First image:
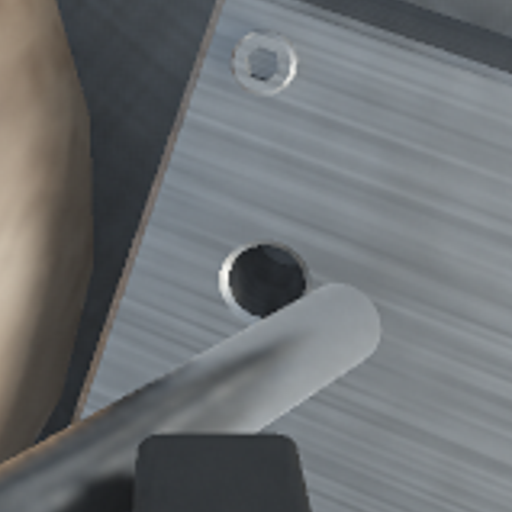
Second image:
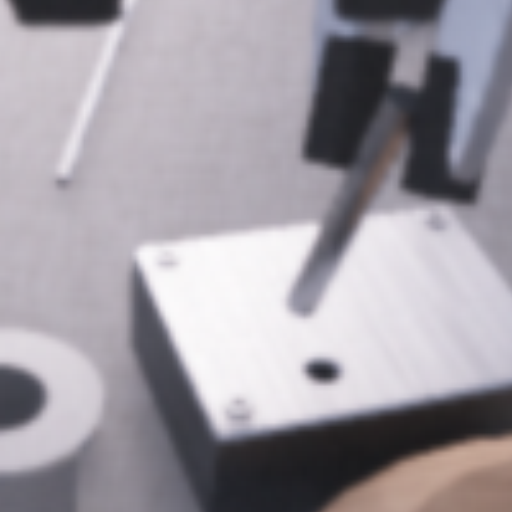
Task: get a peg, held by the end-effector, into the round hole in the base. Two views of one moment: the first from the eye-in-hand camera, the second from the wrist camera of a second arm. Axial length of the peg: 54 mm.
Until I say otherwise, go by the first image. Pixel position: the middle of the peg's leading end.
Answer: (341, 323)
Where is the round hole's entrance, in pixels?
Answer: (265, 283)
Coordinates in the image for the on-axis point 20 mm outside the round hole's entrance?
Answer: (226, 362)
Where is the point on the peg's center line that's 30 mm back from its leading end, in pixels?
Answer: (128, 453)
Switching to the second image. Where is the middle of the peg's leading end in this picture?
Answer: (300, 304)
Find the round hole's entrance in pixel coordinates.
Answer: (323, 370)
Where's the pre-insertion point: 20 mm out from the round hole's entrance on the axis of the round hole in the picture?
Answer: (334, 280)
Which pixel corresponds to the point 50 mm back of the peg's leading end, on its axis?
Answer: (397, 118)
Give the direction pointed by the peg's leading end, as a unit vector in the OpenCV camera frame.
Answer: [-0.27, 0.61, 0.74]
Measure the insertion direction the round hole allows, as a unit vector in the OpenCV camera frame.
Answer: [-0.07, 0.82, 0.56]
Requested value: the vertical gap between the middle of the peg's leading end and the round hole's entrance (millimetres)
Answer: 10.3 mm
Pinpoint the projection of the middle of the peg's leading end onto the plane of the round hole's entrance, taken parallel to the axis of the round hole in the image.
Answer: (295, 348)
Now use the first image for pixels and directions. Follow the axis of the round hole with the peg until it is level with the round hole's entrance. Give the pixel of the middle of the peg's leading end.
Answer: (353, 285)
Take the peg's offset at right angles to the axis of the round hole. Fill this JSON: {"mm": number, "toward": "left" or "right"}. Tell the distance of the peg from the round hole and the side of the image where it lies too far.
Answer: {"mm": 6.7, "toward": "right"}
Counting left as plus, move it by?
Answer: 6.7 mm
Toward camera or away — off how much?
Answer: 2.8 mm toward the camera.
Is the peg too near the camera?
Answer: Yes
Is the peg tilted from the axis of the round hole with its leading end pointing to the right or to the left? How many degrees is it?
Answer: Right, 18.5°
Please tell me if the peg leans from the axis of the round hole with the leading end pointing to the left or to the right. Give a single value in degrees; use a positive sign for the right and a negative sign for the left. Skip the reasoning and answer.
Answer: 18.5
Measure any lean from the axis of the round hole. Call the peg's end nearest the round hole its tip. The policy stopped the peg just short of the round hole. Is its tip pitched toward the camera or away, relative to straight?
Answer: Its tip is pitched toward the camera.
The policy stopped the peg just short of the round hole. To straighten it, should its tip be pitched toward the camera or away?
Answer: Its tip should be pitched away from the camera.
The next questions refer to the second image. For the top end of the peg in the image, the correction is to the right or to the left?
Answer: left
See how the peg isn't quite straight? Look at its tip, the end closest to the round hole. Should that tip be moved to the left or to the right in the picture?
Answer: Right
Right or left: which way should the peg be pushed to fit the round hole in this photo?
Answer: It should be pushed to the right.
